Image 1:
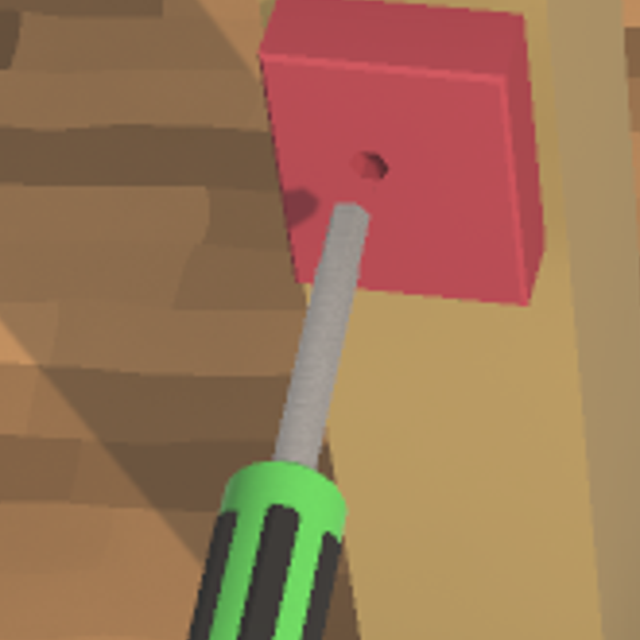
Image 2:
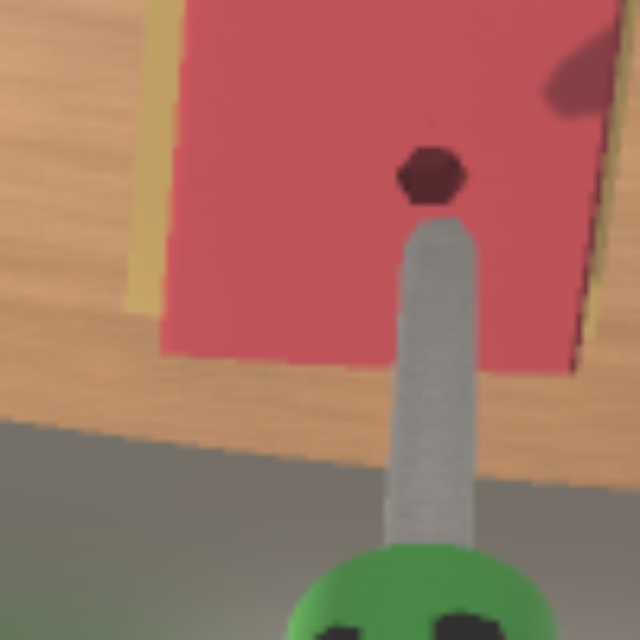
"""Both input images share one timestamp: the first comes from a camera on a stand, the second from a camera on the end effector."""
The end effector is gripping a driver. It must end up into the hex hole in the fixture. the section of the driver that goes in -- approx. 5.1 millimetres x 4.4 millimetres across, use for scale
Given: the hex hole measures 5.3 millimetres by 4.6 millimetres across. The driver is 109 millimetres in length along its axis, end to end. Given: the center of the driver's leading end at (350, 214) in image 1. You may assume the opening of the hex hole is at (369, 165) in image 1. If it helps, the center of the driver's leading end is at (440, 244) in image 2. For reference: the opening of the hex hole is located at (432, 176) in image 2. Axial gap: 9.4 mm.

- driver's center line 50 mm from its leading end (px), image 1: (282, 518)
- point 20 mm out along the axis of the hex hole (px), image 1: (331, 279)
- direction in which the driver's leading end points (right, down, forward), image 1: [0.11, -0.78, 0.62]
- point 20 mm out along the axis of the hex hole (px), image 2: (449, 309)
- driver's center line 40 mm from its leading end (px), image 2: (427, 570)
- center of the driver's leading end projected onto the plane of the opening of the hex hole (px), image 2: (432, 185)
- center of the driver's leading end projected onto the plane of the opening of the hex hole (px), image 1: (367, 161)
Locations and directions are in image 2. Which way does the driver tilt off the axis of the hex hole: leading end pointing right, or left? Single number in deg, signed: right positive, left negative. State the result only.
+4.1
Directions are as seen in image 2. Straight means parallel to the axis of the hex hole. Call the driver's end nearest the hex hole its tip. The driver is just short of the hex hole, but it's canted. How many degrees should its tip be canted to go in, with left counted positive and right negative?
+4.1°
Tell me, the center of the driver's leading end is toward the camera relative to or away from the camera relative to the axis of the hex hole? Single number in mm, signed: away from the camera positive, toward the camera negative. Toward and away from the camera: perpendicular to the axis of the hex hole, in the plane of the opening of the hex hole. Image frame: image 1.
-0.6
